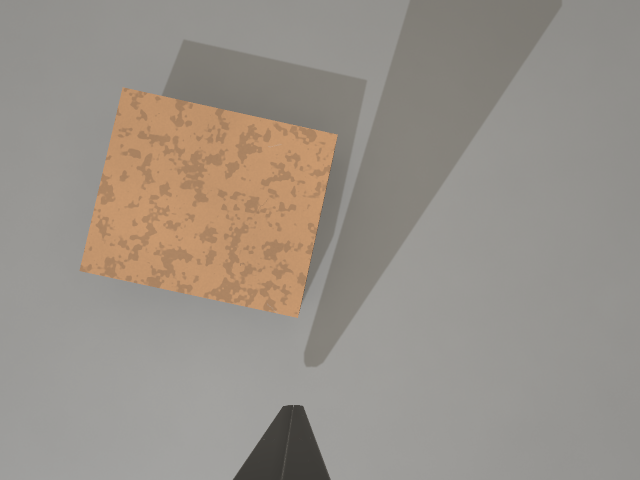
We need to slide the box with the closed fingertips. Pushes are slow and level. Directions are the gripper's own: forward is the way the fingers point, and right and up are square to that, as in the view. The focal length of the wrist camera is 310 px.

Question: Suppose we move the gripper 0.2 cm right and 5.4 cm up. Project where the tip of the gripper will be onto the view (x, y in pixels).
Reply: [296, 273]

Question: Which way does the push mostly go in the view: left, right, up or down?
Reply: up

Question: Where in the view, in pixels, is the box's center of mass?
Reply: [219, 206]

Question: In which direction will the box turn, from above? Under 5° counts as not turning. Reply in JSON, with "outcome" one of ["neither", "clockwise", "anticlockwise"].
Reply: {"outcome": "anticlockwise"}
